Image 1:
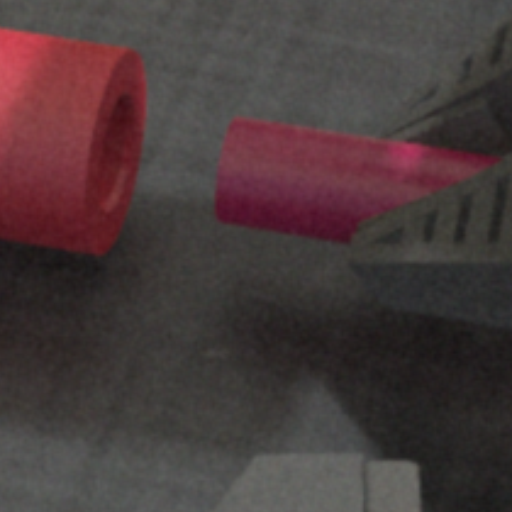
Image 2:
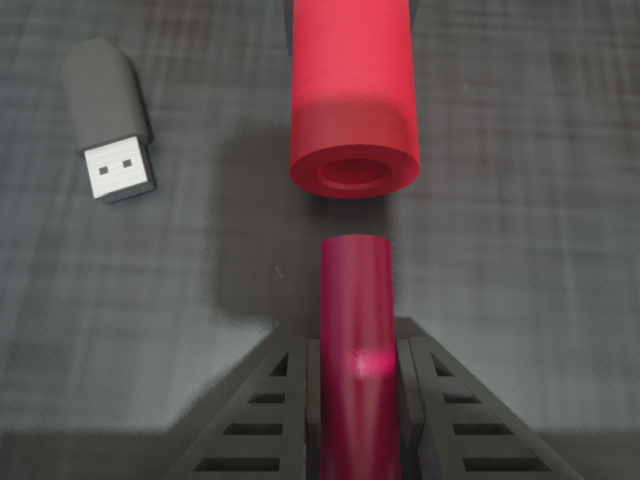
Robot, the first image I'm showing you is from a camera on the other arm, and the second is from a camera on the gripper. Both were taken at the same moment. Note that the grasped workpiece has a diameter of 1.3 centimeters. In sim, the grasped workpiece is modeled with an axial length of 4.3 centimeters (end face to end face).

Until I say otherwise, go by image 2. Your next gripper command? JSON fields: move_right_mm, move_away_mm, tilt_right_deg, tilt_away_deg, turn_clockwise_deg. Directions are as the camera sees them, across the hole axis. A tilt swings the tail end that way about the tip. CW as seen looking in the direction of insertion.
{"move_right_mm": 0.0, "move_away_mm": 0.0, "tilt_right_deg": 0, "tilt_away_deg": 0, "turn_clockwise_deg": 0}

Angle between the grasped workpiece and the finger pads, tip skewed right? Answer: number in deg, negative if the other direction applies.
0

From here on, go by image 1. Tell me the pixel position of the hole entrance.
(116, 151)

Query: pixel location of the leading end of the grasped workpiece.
(228, 169)

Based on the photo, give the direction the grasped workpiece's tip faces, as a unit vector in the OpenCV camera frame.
[-0.98, -0.15, 0.15]

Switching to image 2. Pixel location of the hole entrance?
(354, 175)

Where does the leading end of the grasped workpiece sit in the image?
(355, 244)

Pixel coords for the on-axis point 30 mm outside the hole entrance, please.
(357, 331)

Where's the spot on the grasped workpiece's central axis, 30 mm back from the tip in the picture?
(358, 417)

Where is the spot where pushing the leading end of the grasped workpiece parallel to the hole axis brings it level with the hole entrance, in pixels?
(354, 175)

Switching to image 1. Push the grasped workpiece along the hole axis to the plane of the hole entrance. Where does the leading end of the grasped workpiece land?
(116, 151)

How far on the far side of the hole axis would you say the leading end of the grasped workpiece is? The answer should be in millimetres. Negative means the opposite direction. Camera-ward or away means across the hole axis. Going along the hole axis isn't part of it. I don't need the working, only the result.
0.0

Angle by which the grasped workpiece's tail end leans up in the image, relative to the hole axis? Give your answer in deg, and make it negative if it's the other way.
0
